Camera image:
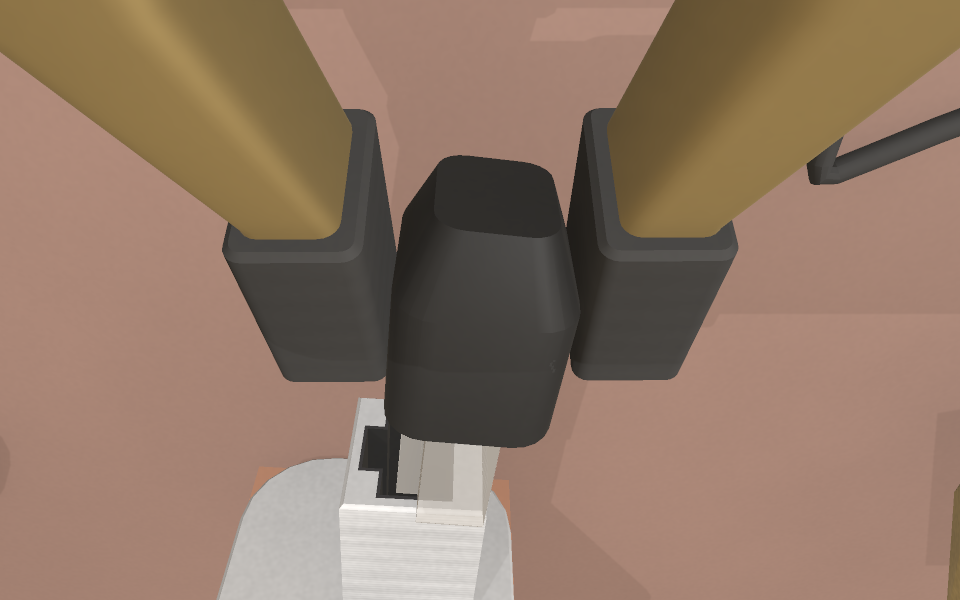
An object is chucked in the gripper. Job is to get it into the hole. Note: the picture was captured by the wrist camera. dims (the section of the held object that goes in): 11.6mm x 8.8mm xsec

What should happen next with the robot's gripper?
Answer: Shift the object 3.7 mm left and 3.6 mm away from the camera. Then slide it straight in.

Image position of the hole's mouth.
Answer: x=418, y=450

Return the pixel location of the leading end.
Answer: x=450, y=478

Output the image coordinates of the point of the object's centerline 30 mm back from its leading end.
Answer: x=489, y=238

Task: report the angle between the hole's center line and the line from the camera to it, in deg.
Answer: 40°

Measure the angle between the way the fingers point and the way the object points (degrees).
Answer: 20°

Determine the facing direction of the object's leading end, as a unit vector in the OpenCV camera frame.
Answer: [-0.13, 0.78, 0.61]

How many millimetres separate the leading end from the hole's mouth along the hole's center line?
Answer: 0.3 mm

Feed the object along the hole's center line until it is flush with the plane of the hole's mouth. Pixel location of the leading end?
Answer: x=450, y=479
